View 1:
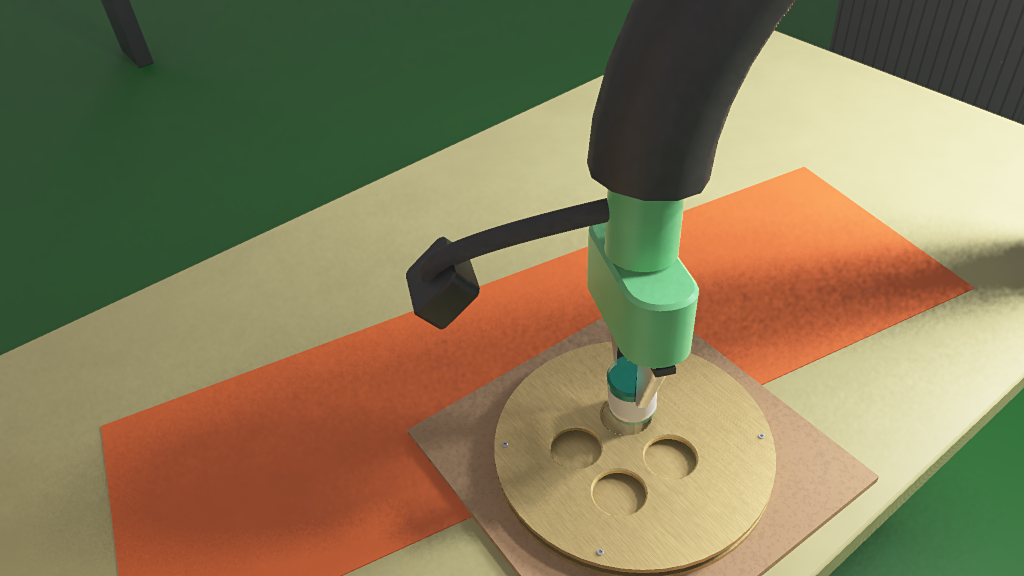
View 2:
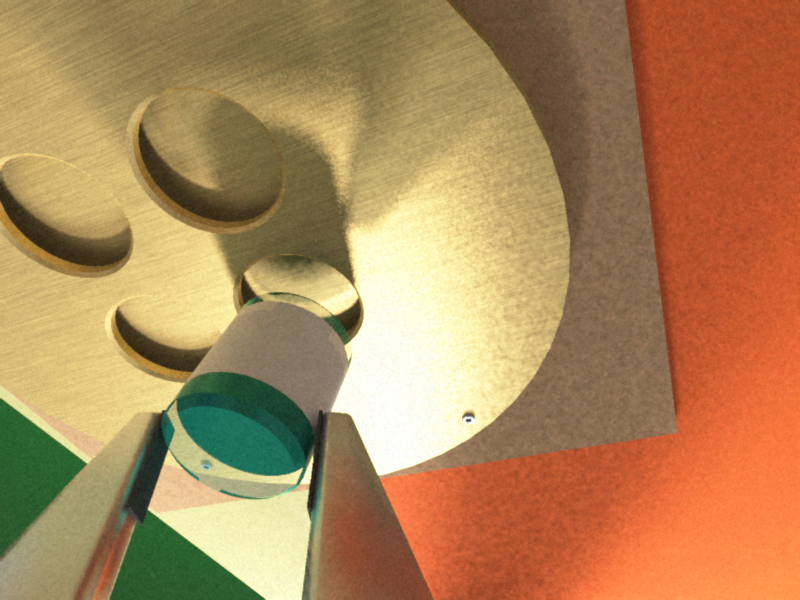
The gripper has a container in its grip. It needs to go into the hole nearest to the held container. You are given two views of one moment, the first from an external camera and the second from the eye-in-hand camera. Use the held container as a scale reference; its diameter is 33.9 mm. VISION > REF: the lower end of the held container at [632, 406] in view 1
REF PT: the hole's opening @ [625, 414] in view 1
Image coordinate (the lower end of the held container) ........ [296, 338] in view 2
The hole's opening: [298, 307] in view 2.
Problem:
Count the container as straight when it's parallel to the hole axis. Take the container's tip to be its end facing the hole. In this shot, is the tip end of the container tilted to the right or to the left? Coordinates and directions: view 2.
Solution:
It's tilted to the right.
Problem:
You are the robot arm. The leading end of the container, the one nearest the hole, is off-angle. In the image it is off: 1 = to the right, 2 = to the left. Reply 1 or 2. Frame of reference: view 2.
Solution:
1
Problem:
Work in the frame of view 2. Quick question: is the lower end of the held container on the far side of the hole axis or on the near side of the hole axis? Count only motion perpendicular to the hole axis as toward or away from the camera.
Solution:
Far side
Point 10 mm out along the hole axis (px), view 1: [626, 405]
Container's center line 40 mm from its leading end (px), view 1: [631, 375]
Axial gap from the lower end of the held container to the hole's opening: 7.4 mm
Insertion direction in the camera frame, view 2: [0.07, -0.64, 0.76]
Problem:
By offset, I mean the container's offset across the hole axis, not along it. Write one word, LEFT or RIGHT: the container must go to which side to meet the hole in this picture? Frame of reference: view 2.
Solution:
LEFT
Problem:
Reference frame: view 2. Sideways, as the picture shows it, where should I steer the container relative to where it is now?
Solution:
Further left
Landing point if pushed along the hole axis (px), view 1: [632, 412]
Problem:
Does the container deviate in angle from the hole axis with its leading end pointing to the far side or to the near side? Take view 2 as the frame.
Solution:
Far side
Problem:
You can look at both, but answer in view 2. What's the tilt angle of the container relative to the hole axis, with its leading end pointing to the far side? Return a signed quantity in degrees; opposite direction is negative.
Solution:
3
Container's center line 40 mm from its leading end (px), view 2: [233, 448]
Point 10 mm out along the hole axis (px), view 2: [290, 331]
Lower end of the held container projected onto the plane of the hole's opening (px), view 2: [301, 320]
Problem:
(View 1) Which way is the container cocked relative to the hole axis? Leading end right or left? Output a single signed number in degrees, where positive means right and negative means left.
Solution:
2
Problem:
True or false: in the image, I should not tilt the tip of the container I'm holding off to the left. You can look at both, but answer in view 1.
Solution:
False
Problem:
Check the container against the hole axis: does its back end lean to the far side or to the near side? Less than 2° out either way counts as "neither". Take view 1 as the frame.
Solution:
Near side
